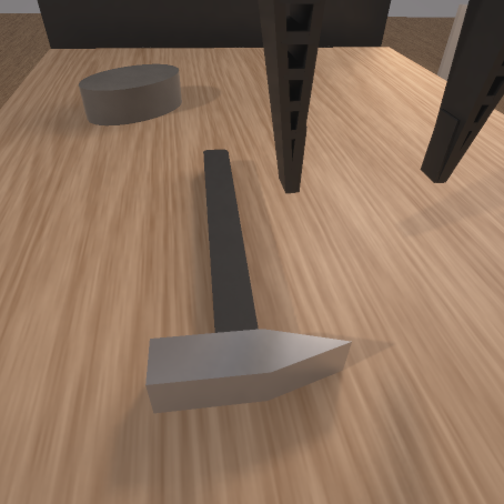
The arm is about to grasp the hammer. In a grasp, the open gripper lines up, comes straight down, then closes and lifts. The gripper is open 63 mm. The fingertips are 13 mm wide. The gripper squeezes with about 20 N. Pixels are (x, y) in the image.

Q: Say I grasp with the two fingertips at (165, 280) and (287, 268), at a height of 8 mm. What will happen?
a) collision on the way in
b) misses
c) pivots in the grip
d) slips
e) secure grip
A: e
